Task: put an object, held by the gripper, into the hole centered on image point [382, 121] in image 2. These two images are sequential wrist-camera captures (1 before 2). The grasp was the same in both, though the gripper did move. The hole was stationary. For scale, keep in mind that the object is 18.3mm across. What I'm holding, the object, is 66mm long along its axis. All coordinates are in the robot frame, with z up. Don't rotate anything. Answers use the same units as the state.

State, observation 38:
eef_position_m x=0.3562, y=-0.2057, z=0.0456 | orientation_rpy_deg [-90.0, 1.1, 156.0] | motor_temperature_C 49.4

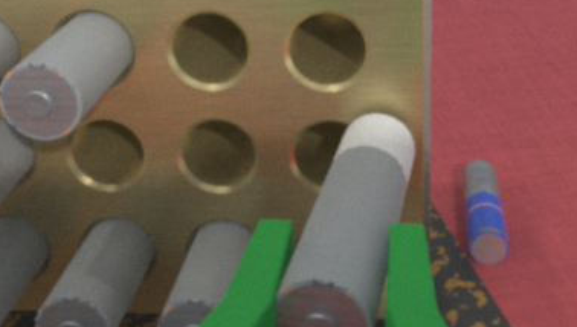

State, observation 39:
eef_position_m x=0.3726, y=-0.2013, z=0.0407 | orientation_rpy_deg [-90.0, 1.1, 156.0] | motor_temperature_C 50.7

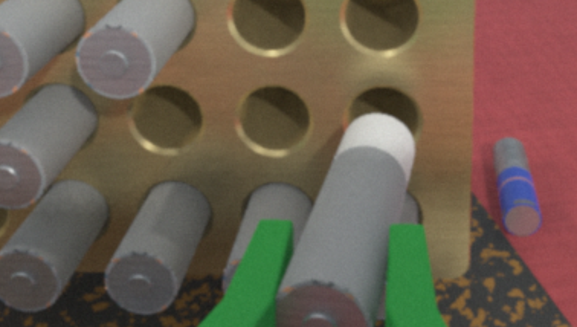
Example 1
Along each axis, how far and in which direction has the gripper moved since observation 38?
x=0.0164, y=0.0044, z=-0.0049
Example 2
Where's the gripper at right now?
x=0.3726, y=-0.2013, z=0.0407
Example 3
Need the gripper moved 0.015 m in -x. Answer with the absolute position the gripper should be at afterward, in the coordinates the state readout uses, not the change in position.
x=0.3576, y=-0.2013, z=0.0407
